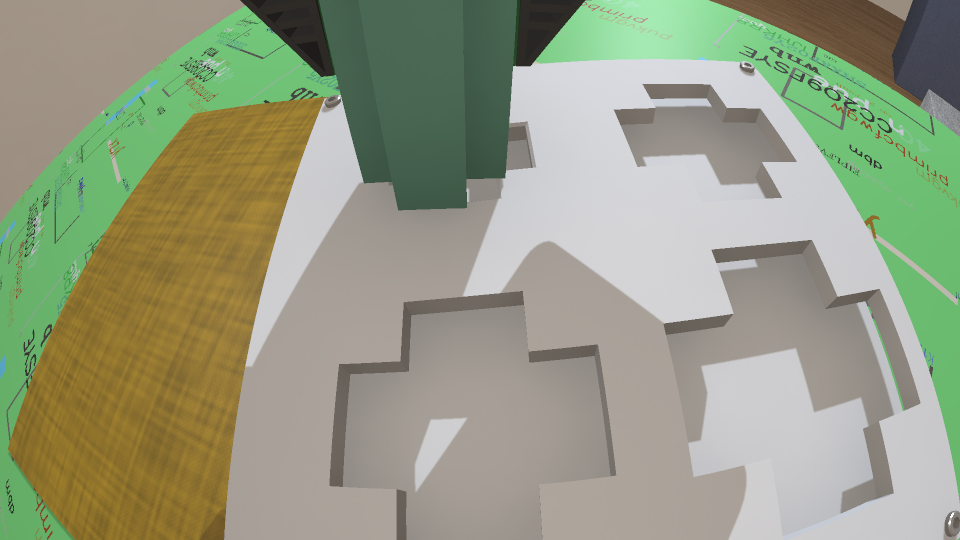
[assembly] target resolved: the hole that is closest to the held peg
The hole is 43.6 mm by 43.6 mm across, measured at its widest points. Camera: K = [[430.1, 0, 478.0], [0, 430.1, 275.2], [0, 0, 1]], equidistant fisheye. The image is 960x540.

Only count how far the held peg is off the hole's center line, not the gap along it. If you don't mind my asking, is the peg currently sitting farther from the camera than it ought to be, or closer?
closer
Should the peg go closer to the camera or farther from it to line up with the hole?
Farther
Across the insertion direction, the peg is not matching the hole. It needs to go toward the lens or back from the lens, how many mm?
Back from the lens, 5.3 mm.
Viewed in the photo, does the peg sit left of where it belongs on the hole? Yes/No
Yes
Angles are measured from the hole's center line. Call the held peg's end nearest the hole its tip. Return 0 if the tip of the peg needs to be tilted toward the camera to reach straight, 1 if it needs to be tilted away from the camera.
0
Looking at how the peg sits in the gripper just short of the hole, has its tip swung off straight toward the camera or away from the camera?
Its tip has swung 2° away from the camera.
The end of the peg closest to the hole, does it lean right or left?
It leans left.
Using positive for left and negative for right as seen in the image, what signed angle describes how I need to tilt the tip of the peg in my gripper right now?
-8°
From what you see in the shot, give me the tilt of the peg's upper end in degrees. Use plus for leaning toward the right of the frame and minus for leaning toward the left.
8°
